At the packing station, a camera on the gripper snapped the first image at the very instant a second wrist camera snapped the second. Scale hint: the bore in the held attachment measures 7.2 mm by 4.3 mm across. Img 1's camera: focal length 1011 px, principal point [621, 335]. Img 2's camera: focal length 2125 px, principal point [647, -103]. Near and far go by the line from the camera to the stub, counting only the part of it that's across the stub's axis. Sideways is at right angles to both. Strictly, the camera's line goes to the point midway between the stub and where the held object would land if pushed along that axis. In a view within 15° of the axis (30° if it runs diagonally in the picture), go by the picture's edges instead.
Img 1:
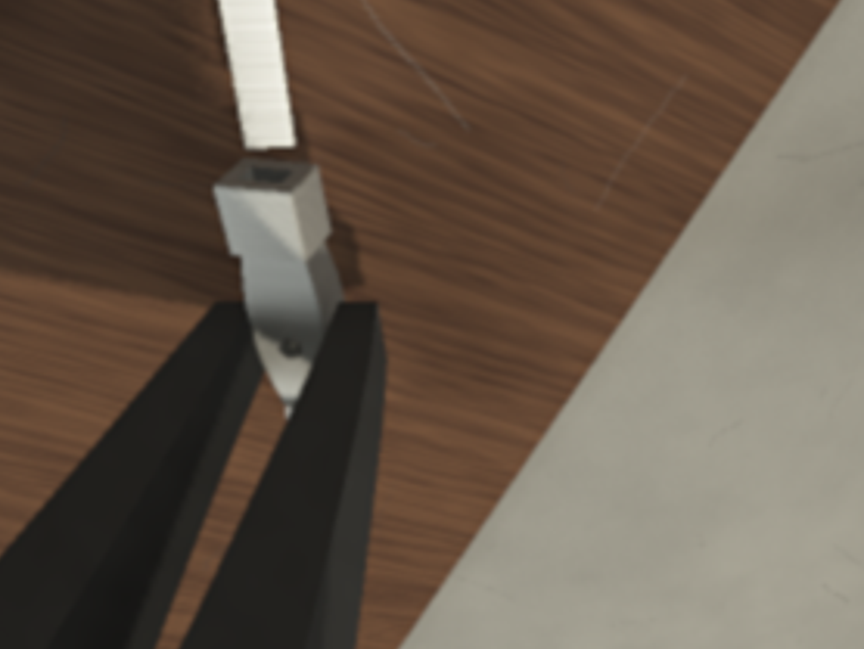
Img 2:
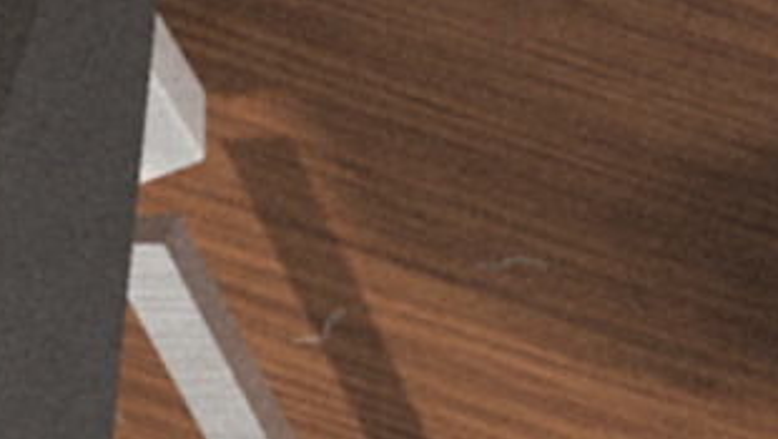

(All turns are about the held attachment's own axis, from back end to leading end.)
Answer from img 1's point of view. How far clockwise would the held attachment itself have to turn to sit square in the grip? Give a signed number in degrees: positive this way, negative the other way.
-11

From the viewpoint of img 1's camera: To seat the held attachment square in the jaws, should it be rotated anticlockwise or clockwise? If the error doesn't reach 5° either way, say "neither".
anticlockwise

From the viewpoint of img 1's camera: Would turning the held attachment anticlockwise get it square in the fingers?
yes
